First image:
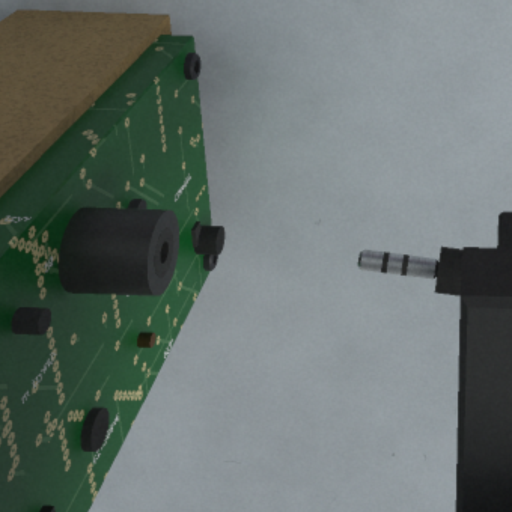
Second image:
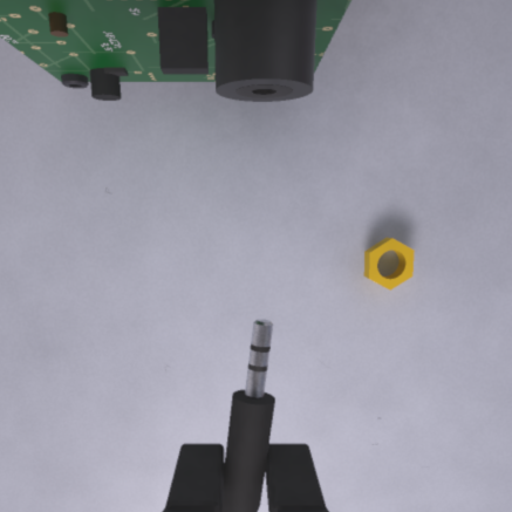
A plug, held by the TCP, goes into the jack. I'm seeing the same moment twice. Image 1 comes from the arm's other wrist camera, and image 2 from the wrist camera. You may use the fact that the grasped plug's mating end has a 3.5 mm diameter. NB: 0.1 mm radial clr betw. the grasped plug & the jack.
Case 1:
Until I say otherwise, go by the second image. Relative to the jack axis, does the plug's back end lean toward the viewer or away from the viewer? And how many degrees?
0 degrees
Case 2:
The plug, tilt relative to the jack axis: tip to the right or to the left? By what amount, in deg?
6 degrees right
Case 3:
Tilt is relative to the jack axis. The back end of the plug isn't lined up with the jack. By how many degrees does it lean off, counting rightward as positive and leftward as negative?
-6°
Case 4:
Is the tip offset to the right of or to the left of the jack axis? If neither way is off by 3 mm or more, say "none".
none
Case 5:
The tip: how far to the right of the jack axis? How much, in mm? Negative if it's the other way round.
0.5
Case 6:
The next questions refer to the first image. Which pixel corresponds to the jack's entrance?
(164, 252)
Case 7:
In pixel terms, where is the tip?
(359, 259)
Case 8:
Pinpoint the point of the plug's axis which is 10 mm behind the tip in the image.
(415, 266)
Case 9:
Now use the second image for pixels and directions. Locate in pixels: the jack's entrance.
(264, 91)
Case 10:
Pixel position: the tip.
(263, 320)
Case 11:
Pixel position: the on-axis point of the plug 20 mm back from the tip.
(250, 427)
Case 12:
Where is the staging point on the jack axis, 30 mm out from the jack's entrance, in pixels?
(261, 293)
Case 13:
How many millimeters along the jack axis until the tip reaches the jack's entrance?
34.6 mm
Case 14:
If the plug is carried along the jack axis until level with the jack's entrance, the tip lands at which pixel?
(267, 90)
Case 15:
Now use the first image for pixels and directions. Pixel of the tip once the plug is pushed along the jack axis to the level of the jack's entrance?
(162, 252)
